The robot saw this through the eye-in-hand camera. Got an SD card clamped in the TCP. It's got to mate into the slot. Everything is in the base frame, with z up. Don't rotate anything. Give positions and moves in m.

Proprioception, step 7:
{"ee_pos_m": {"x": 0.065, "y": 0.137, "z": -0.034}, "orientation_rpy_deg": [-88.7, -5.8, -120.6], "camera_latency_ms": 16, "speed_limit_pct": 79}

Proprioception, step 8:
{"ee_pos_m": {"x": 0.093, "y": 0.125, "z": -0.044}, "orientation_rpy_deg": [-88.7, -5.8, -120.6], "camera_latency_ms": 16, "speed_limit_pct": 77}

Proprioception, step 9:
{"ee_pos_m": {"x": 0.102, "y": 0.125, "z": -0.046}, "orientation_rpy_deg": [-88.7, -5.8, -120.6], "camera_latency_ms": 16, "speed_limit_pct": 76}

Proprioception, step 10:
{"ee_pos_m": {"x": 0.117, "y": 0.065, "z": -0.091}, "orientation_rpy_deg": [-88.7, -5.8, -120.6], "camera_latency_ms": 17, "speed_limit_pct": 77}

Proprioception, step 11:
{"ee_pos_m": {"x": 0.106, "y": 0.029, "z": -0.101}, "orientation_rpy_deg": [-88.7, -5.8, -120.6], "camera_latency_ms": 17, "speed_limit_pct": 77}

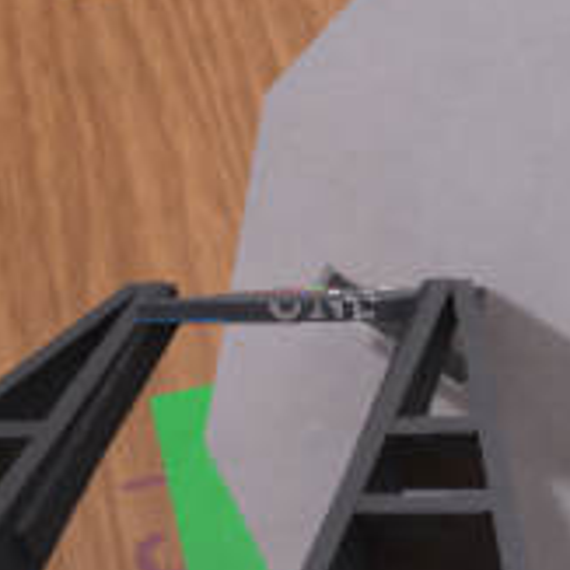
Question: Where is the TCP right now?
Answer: {"x": 0.106, "y": 0.029, "z": -0.101}
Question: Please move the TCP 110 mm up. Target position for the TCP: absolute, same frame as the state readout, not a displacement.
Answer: {"x": 0.106, "y": 0.029, "z": 0.009}
